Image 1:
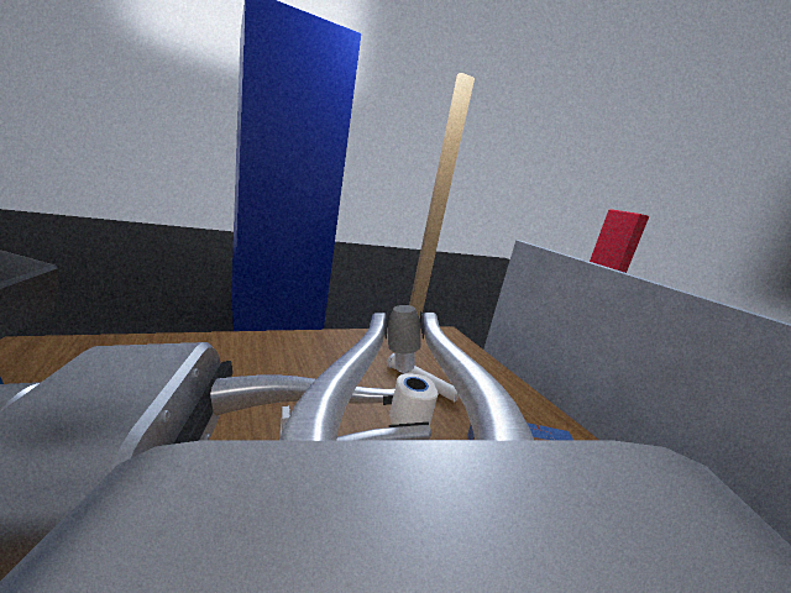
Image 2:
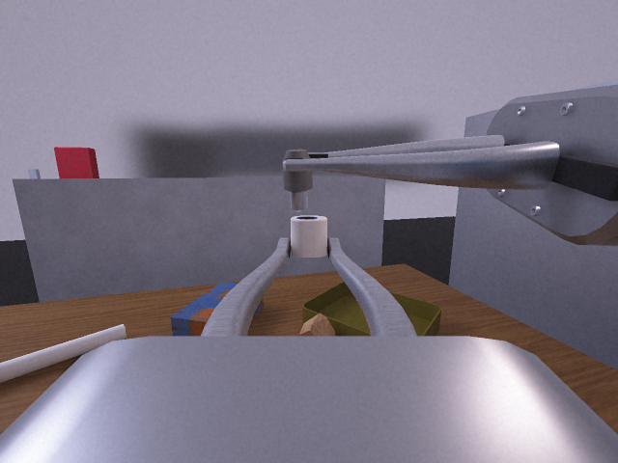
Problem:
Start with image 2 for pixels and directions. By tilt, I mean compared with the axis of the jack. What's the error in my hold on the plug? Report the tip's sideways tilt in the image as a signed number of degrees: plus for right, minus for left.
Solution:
2°
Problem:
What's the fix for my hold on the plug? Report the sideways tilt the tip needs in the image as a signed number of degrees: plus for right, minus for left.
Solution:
-2°
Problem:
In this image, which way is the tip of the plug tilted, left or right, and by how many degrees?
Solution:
Right, 2 degrees
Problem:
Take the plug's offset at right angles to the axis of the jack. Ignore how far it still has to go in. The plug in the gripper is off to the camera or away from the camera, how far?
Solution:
To the camera, 6.7 mm.
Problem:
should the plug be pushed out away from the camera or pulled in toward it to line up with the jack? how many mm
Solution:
pushed out away from the camera, 6.7 mm
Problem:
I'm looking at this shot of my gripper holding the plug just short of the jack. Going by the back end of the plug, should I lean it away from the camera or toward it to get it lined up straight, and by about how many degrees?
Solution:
Away from the camera, 11°
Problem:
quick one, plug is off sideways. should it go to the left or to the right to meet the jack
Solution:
to the right
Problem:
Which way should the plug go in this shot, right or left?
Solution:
It should go right.
